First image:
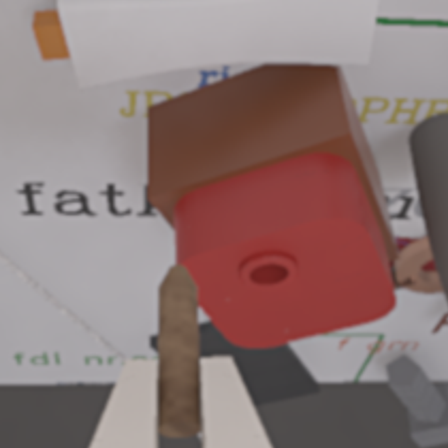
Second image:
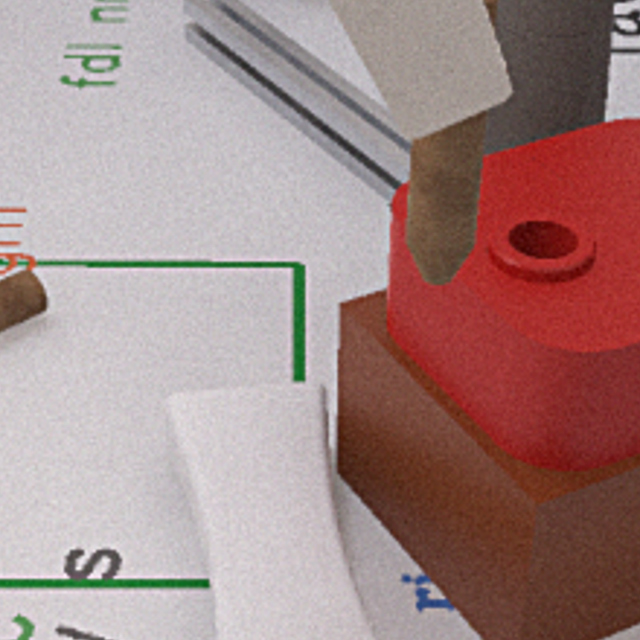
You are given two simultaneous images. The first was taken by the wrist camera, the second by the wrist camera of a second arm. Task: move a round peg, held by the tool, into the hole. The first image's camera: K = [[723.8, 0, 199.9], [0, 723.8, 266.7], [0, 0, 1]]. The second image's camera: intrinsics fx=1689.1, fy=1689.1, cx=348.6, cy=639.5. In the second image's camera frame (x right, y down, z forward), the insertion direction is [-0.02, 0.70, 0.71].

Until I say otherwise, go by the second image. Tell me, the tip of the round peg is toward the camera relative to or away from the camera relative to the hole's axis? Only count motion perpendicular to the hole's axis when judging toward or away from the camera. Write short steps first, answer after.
The second image: leading end at (437, 276), hole at (543, 239)
The first image: leading end at (177, 269), hole at (269, 274)
Let g be the gap along the axis, d the offset away from the second image's camera, and s the offset to the right in the second image
s ≈ -13.0 mm
In the second image it looks -5.5 mm out along the axis: 0.85 g + 0.52 d + 0.02 s = -5.5
In the first image it looks -19.3 mm across the axis (right is positive): 0.94 d - 0.35 s = -19.3
Solving: g = 9.4 mm, d = -25.4 mm
So: toward
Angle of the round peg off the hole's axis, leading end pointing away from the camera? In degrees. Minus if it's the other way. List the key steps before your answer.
If it were straight, the round peg would be seen about 57° from end-on
It's seen about 56° from end-on
Its tail end leans 57 - 56 = 1° toward the camera, so its leading end points away from the camera
So: 1
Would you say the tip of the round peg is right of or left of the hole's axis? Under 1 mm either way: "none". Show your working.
Leading end at (437, 276), hole at (543, 239)
Gap along the axis ≈ 9.4 mm
Pushed straight in, it lands at (432, 340)
Its miss has a component of 99.7 px left
Scale that way ≈ 7.68 px/mm
Offset = 99.7 / 7.68 = 13.0 mm
So: left
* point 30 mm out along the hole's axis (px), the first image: (282, 388)
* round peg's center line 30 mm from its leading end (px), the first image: (179, 400)
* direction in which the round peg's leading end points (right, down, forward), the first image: [-0.03, -0.84, 0.55]
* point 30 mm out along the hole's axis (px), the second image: (568, 26)
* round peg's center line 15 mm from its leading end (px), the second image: (446, 165)
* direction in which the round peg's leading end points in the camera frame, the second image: [-0.03, 0.69, 0.72]
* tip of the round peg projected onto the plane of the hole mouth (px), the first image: (176, 234)
